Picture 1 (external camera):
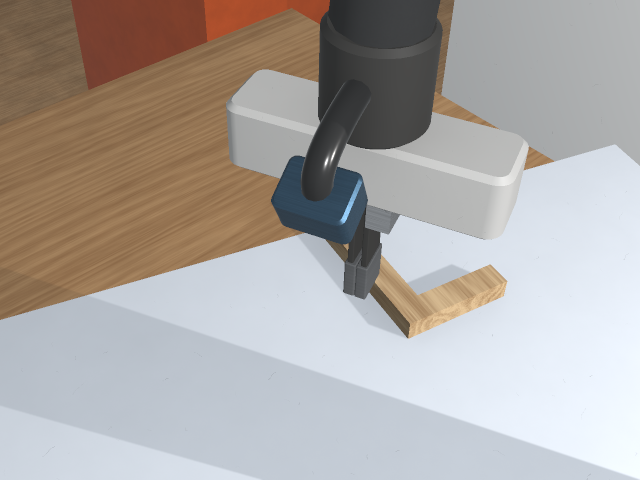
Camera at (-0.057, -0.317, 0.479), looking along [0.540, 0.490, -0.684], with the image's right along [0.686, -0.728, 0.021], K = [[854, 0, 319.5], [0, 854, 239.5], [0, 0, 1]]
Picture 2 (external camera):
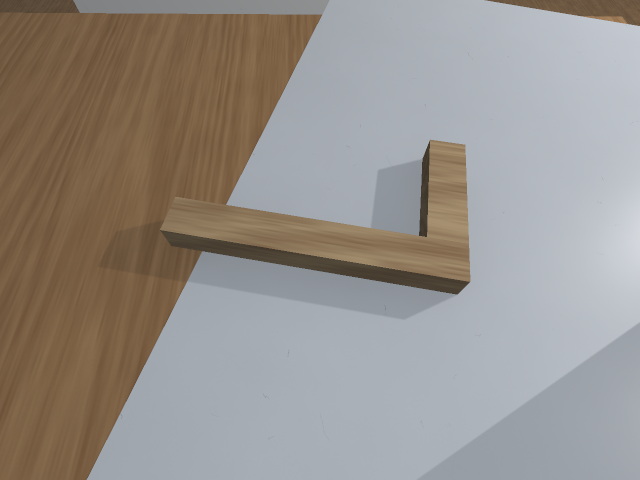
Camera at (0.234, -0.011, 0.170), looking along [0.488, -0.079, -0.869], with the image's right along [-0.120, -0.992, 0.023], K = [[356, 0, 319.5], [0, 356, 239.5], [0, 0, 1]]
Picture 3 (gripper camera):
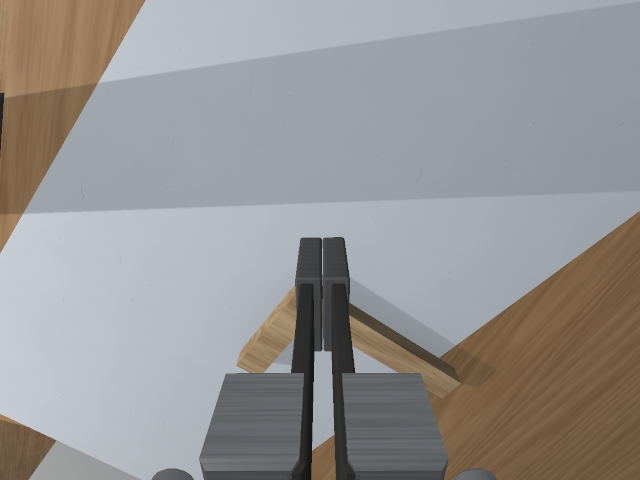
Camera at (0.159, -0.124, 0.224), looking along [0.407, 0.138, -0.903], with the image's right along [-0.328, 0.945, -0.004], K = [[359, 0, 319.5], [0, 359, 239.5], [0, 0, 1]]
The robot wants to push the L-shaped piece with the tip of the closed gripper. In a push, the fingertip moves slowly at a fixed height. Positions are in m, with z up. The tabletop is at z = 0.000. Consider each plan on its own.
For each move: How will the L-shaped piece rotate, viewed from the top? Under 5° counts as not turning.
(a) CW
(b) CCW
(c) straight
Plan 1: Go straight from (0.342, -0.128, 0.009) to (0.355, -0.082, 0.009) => b
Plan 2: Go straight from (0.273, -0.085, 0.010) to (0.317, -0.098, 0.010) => b
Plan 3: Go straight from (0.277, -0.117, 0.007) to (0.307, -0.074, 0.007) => c
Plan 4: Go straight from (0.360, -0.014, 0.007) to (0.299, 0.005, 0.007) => b
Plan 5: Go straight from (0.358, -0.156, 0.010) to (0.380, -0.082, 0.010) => b
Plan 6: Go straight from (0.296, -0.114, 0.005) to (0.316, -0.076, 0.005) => c
